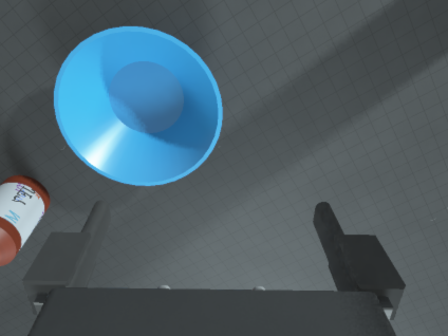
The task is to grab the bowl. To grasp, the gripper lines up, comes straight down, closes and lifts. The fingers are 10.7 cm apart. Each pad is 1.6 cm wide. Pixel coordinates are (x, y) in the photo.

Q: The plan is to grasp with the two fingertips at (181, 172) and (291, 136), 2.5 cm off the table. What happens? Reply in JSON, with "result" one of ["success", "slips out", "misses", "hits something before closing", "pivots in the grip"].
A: {"result": "hits something before closing"}
